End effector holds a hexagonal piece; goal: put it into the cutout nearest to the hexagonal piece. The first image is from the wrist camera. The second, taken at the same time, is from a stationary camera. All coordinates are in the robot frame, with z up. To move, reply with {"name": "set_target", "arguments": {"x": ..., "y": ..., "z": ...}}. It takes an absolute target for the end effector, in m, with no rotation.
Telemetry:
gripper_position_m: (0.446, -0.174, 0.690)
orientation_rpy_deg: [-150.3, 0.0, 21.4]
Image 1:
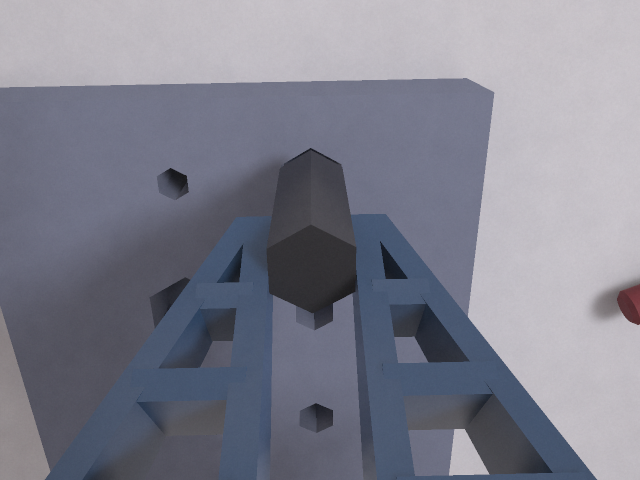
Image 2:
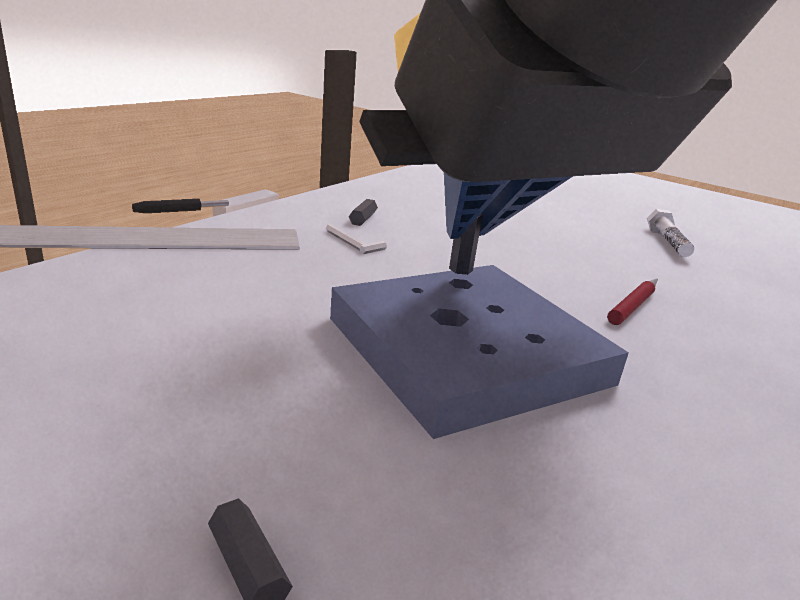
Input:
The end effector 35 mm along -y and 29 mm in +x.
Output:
{"name": "set_target", "arguments": {"x": 0.475, "y": -0.209, "z": 0.690}}
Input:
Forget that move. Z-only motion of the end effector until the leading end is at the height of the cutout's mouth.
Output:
{"name": "set_target", "arguments": {"x": 0.446, "y": -0.174, "z": 0.684}}
